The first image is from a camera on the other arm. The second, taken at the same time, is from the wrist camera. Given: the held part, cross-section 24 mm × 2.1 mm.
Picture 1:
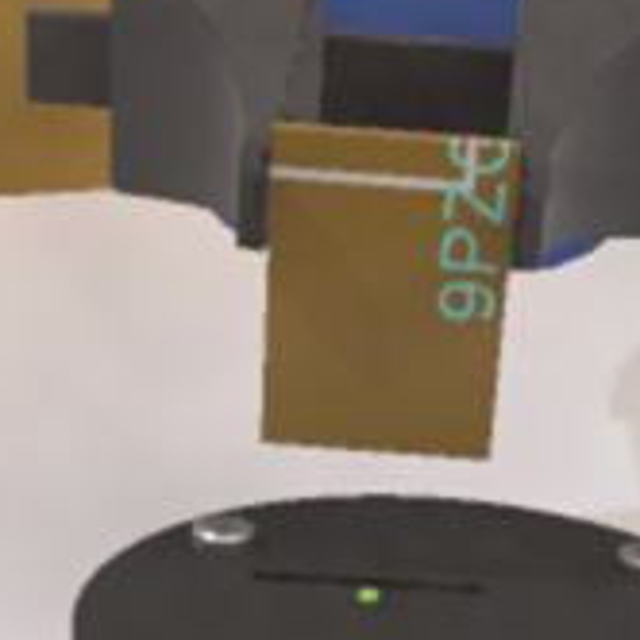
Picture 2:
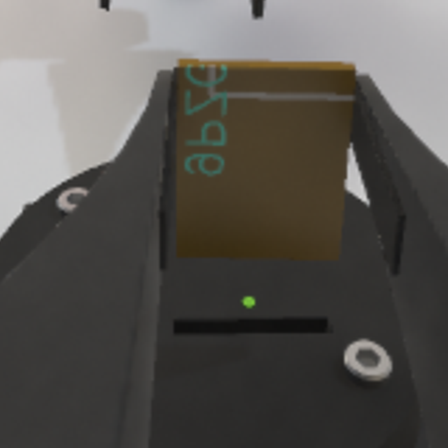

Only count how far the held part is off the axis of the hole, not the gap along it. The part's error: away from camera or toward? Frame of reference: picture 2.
Toward the camera.
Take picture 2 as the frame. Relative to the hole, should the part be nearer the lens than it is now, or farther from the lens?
Farther
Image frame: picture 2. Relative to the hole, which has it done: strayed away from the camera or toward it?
toward
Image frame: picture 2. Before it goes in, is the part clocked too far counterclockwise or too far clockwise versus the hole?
clockwise
